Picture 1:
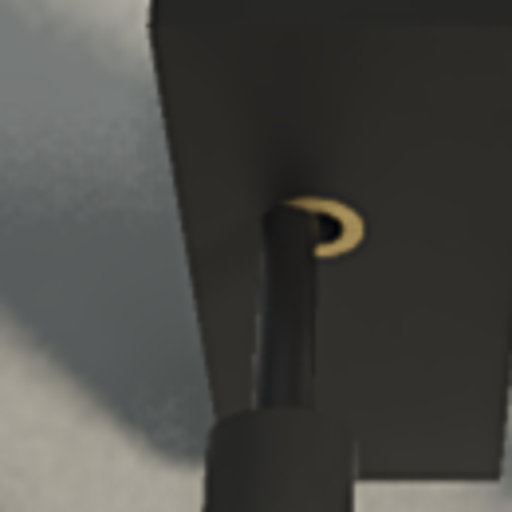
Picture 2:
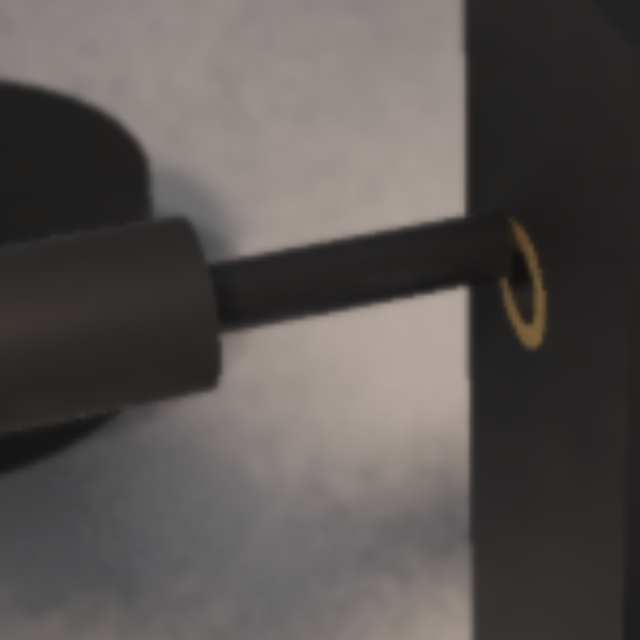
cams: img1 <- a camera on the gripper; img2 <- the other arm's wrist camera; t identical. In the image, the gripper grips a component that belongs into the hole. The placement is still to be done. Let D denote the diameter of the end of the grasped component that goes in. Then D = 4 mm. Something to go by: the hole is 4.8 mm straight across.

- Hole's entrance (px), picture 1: (311, 228)
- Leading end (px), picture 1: (290, 214)
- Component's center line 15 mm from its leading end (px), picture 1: (282, 401)
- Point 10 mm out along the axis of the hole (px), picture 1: (308, 349)
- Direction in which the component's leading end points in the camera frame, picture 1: [0.00, -0.82, 0.58]
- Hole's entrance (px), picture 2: (521, 284)
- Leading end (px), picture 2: (510, 242)
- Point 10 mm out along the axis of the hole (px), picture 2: (350, 318)
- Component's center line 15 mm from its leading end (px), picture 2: (251, 292)
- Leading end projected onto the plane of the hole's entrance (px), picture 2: (512, 241)
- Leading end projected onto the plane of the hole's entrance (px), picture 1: (290, 212)
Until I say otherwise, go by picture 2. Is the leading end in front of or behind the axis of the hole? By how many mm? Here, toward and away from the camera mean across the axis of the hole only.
Behind, 0.2 mm
